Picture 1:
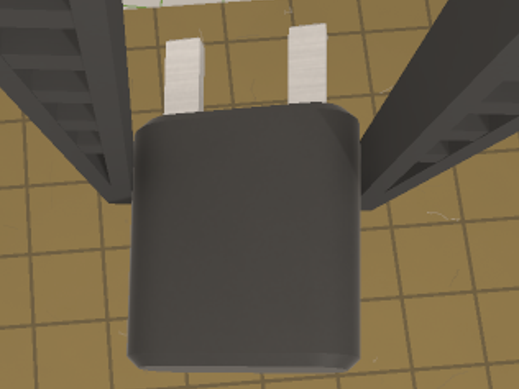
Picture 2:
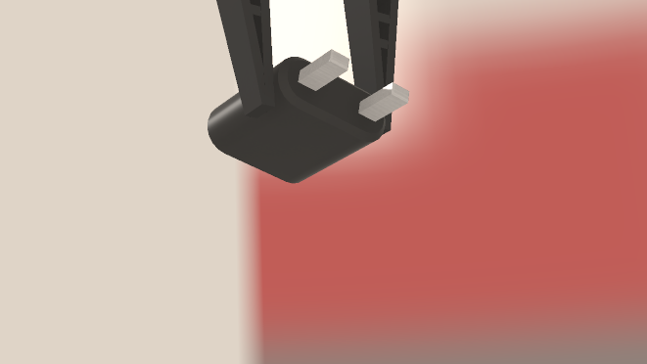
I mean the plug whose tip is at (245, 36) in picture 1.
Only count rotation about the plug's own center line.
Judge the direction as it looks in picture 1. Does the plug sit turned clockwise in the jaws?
no
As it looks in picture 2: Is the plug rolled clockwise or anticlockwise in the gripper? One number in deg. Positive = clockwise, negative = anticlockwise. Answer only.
15.4
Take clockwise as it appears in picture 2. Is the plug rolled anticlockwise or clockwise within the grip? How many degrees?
clockwise, 15.4°
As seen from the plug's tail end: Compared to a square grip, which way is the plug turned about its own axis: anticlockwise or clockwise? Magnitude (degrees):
anticlockwise, 15.4°
